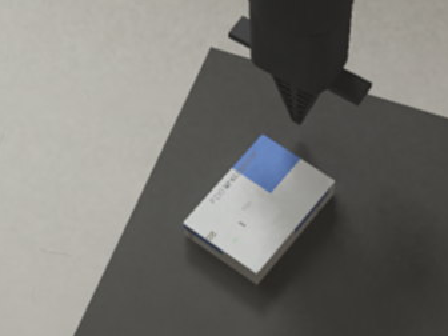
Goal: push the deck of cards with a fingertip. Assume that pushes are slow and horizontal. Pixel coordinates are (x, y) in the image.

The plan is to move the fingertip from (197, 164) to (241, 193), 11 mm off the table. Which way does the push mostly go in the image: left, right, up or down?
right

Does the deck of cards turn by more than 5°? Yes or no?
No
